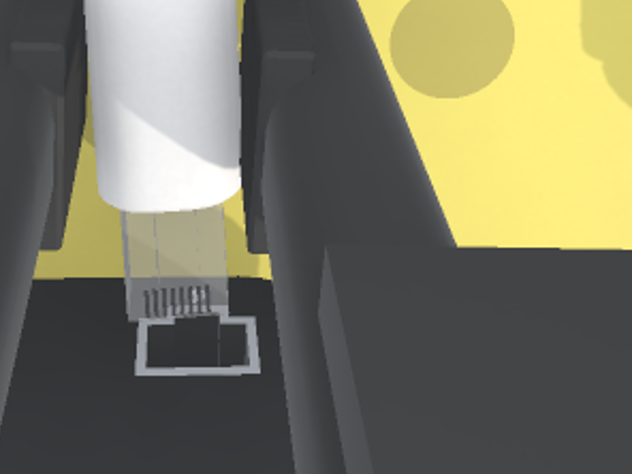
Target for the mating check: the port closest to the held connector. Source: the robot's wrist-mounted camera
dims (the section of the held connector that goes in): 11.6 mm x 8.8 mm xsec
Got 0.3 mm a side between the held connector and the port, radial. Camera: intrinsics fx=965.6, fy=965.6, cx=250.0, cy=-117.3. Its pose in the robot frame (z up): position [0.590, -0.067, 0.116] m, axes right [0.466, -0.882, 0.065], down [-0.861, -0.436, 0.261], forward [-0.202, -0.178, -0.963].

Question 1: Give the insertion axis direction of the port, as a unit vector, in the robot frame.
[-0.90, -0.44, 0.00]
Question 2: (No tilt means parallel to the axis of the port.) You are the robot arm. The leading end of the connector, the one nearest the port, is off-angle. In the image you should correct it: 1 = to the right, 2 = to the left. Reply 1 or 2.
2
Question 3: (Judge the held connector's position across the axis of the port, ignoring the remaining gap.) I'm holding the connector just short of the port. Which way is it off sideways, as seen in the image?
Left.
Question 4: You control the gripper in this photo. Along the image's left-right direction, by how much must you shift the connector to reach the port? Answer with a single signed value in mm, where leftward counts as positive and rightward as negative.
-2.3 mm
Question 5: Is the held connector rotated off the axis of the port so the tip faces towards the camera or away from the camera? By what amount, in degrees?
Towards, 5°
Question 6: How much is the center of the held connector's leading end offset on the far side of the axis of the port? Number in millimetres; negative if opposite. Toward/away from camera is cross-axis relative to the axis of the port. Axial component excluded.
-0.5
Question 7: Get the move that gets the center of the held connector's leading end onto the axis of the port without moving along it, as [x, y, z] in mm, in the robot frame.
[1.0, -2.1, -0.4]
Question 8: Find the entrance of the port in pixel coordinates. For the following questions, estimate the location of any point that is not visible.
[197, 345]
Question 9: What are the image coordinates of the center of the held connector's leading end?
[179, 302]
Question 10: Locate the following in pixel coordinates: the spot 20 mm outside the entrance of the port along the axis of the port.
[201, 199]
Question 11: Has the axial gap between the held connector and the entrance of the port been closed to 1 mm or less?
No
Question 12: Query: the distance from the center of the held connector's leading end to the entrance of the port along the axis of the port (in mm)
6.5 mm
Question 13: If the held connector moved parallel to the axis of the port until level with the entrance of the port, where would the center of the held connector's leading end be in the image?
[178, 348]
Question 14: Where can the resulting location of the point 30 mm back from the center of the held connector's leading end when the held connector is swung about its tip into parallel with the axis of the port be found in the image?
[183, 70]
